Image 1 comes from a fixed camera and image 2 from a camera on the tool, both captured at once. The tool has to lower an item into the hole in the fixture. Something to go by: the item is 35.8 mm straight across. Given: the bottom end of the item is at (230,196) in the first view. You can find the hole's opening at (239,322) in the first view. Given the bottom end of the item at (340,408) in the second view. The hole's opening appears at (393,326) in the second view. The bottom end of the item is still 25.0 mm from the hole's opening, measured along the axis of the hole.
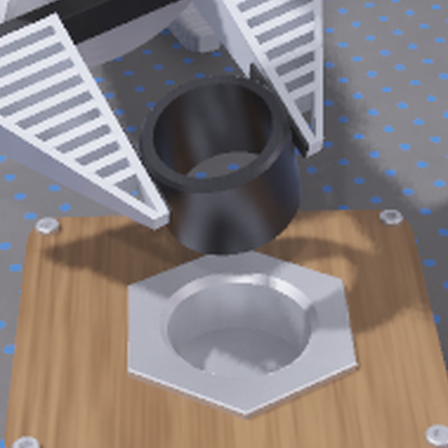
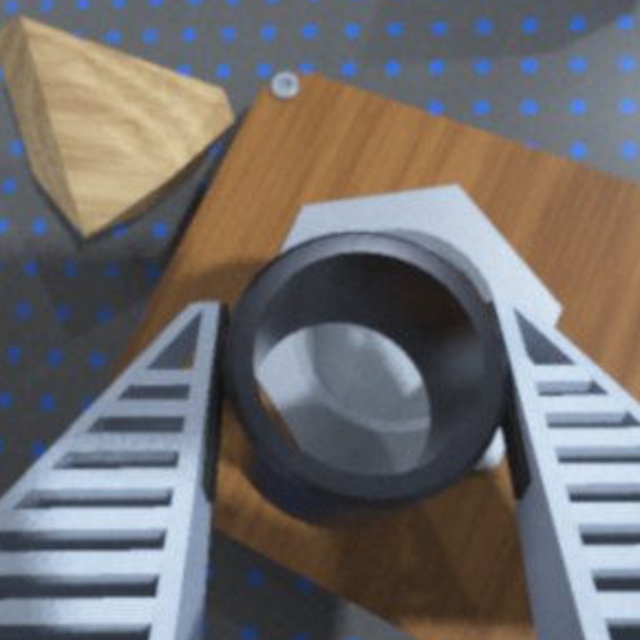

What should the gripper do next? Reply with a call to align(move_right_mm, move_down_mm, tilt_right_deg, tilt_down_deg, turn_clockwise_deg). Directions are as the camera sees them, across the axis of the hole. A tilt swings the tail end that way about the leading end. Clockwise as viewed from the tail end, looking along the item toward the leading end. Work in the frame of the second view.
align(7.0, -17.9, -16, 9, 0)
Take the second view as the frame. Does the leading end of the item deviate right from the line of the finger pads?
No
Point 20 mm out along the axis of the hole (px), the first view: (239,260)
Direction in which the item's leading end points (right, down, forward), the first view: [0.17, 0.51, 0.84]
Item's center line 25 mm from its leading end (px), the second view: (369,357)
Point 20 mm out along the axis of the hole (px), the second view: (385,302)
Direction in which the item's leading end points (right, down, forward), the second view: [-0.12, 0.41, 0.90]
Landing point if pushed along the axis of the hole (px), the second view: (358,420)
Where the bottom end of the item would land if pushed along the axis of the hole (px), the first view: (230,274)
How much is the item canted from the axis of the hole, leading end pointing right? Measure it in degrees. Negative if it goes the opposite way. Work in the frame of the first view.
9.7
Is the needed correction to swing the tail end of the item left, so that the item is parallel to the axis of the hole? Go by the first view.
No
